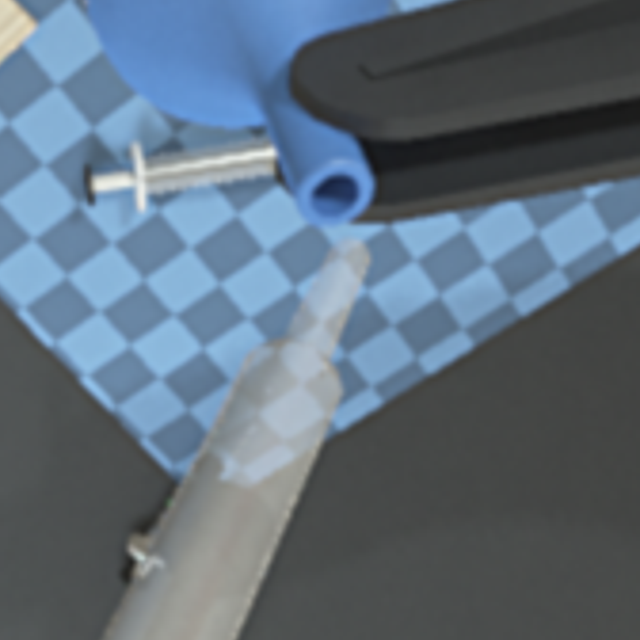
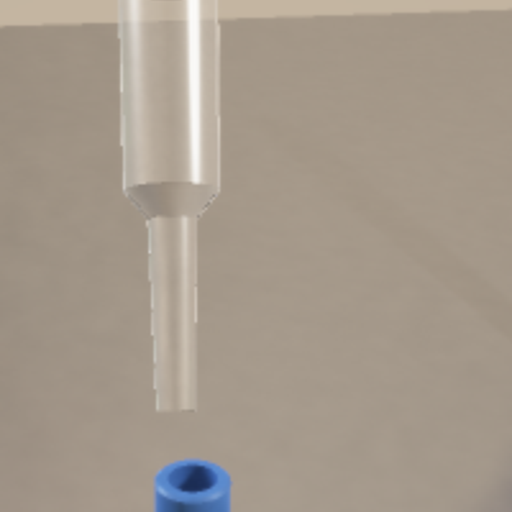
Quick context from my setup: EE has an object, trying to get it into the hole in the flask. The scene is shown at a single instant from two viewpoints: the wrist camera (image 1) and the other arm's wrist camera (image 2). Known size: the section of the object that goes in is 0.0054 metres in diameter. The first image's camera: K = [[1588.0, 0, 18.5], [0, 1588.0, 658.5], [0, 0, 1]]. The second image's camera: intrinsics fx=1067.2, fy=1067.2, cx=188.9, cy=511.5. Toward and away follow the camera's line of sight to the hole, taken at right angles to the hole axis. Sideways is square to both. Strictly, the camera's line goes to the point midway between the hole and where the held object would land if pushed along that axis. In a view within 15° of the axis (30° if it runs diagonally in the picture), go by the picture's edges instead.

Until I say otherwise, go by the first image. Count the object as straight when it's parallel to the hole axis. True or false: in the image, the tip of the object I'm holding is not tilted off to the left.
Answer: True

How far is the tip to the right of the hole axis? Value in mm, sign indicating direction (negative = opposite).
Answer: -0.9

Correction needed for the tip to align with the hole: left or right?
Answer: Right

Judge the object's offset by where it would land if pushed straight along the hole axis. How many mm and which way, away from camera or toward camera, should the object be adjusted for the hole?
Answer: 1.6 mm toward the camera.

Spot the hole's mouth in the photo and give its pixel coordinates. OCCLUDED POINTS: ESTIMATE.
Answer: [335, 195]

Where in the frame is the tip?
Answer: [350, 255]

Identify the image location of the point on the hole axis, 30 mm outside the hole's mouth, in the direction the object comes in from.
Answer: [404, 362]

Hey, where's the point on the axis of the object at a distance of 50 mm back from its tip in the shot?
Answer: [209, 554]

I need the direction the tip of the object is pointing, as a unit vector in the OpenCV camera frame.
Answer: [0.38, -0.70, 0.60]

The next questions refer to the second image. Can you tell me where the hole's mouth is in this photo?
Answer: [192, 478]

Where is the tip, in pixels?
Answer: [176, 410]

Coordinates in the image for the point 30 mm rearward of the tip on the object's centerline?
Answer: [170, 128]

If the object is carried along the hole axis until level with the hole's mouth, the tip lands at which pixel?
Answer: [176, 478]

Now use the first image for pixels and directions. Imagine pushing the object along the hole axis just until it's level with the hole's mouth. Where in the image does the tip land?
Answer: [331, 209]

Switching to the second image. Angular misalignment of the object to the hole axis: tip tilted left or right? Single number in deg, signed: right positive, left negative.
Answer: +1
